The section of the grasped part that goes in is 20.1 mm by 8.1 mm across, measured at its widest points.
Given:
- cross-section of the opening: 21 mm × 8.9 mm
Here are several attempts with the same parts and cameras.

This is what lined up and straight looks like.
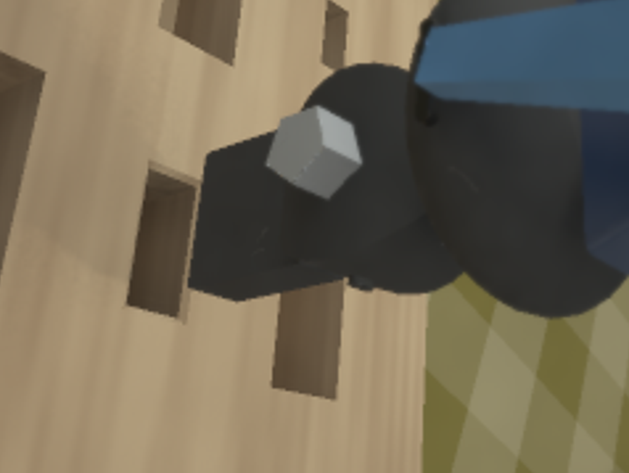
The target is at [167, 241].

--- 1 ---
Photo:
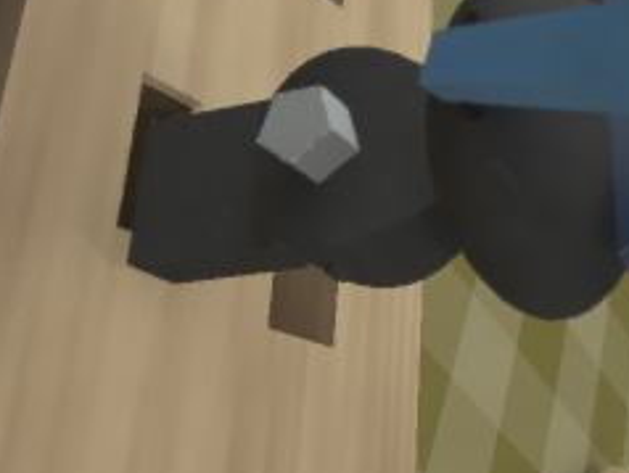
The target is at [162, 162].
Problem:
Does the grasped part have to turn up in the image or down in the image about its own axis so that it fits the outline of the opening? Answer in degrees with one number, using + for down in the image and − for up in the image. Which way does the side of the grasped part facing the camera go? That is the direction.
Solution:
0.0

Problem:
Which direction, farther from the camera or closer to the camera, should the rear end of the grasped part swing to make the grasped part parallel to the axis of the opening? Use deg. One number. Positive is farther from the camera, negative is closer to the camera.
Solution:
-8.1

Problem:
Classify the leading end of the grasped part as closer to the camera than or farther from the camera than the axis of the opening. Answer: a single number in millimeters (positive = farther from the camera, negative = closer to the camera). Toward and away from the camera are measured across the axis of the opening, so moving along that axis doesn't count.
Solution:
-3.4

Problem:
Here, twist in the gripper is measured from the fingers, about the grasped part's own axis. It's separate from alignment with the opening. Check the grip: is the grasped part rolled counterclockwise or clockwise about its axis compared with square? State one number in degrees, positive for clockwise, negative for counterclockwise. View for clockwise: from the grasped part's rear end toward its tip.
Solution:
0.0

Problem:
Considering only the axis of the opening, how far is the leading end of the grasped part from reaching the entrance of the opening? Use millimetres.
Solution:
0.8 mm

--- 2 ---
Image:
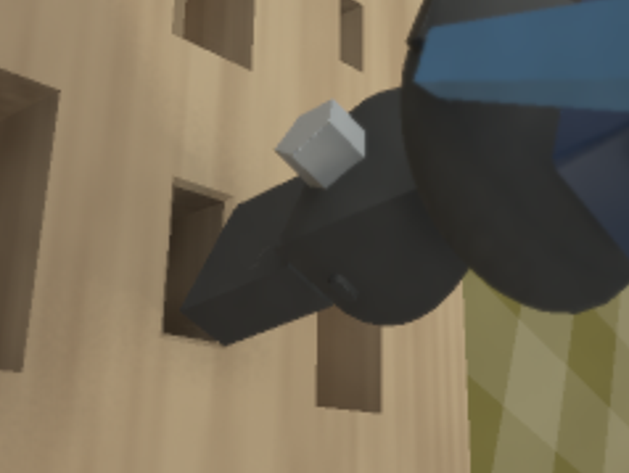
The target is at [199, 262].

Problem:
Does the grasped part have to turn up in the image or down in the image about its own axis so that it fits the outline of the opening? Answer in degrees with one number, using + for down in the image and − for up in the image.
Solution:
28.0

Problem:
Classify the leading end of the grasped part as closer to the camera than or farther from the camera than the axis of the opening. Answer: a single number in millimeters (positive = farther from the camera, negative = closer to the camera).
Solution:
2.8

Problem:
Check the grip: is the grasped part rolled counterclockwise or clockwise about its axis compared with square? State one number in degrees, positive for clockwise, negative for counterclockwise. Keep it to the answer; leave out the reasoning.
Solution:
25.2

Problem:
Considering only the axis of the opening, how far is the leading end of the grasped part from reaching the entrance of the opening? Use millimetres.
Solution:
1.6 mm

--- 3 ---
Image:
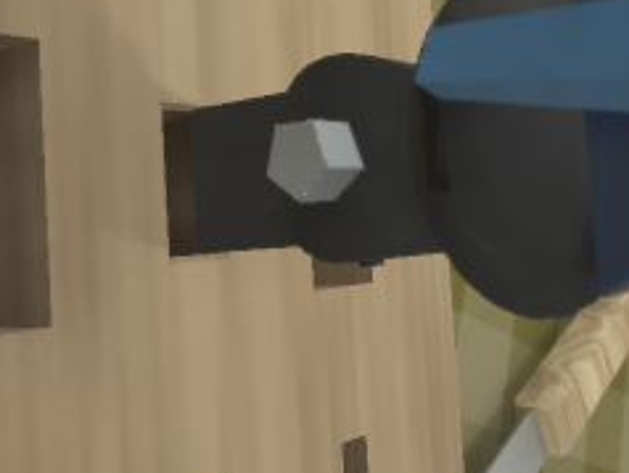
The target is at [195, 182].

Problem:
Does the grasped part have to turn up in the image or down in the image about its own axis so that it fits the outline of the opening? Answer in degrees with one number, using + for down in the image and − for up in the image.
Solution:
0.0

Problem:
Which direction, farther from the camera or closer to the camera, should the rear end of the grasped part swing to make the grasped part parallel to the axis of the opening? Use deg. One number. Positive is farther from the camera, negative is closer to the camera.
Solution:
0.1

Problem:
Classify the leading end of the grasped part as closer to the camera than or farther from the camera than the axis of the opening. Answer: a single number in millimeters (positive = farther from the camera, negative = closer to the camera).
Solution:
0.3

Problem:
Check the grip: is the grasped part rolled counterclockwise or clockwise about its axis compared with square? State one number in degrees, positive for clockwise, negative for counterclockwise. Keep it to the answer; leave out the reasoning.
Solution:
-19.0

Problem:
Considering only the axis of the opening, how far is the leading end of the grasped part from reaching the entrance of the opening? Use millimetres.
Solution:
3.7 mm

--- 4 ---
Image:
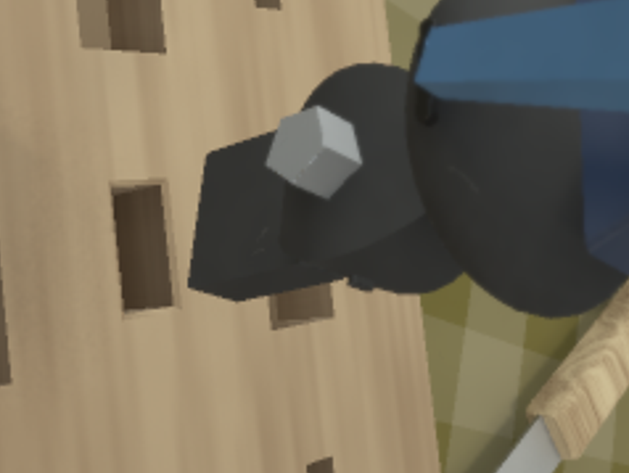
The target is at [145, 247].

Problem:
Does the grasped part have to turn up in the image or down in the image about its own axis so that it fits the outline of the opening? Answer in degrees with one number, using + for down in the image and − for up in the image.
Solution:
20.5

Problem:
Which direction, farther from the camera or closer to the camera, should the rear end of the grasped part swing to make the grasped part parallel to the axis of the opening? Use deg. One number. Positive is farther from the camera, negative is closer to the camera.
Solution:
-8.3

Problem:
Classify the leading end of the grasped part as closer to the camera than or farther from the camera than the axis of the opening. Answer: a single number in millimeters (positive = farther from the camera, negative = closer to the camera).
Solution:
-5.8

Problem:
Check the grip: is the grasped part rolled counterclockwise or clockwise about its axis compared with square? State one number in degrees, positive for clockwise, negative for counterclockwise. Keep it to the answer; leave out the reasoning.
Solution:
0.0

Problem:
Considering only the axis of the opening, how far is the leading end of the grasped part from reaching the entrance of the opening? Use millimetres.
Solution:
29.8 mm

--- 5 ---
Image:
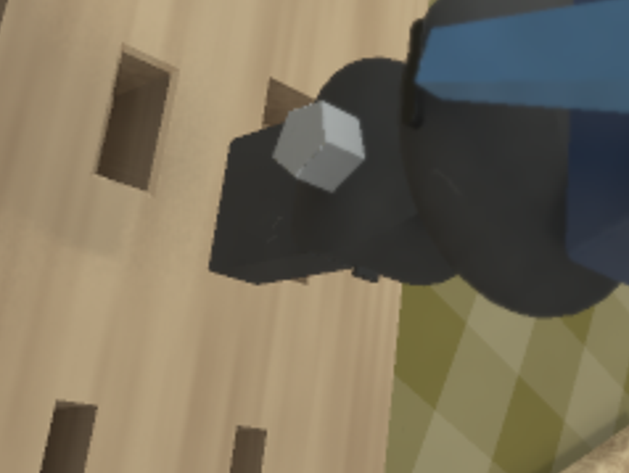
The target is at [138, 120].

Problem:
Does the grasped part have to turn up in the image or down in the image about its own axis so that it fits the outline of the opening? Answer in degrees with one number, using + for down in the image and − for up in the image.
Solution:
0.0

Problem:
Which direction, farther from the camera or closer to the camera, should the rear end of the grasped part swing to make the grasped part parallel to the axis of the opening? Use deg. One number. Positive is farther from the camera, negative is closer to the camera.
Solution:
0.0

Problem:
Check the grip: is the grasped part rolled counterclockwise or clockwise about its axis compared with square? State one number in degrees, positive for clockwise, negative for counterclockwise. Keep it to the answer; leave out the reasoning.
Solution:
-0.1

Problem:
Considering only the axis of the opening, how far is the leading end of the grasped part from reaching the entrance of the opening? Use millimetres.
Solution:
19.3 mm

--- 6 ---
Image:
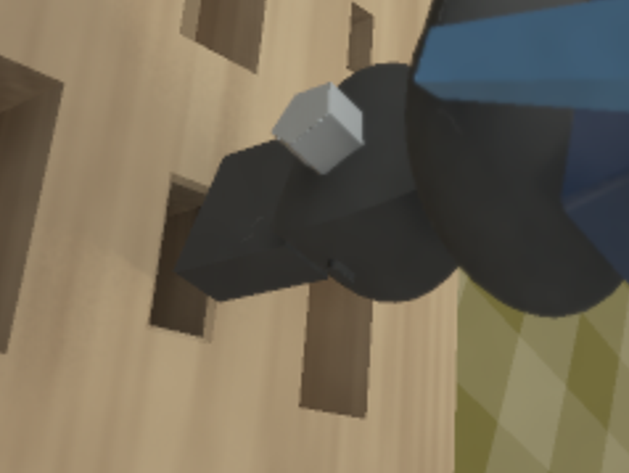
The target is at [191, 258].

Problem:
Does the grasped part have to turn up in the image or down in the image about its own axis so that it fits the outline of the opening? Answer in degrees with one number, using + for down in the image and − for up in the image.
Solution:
16.7

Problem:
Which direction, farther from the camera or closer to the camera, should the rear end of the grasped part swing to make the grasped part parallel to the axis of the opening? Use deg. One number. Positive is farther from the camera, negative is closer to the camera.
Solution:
-1.1

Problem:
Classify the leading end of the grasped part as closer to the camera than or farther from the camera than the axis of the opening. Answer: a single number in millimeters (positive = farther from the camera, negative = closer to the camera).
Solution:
2.4

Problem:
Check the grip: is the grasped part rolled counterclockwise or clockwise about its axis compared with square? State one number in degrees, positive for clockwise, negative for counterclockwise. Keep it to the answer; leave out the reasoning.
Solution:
16.7

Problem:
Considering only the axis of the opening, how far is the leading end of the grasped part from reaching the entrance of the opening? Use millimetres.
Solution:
4.3 mm

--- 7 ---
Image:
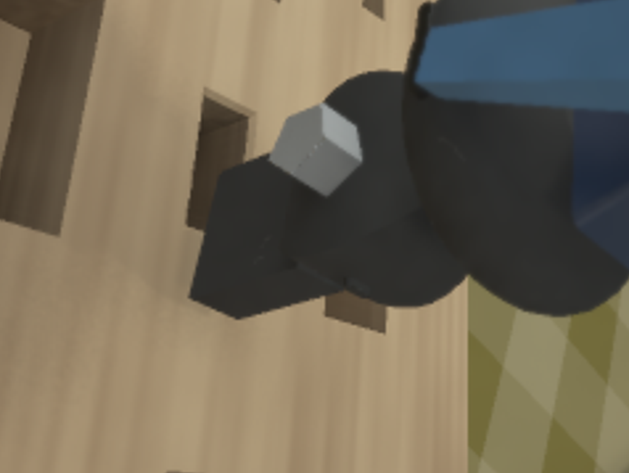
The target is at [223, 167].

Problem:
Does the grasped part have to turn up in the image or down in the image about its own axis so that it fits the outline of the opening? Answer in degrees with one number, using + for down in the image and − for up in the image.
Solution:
8.5

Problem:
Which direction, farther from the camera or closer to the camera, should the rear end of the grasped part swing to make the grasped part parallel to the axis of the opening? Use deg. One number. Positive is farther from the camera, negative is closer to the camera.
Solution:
0.2

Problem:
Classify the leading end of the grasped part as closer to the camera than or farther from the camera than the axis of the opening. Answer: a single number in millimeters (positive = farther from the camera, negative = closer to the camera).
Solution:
-6.9

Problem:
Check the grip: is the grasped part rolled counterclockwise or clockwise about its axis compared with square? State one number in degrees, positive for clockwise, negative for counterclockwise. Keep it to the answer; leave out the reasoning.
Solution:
8.5

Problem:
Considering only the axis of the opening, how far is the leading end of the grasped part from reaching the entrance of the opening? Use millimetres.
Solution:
2.7 mm
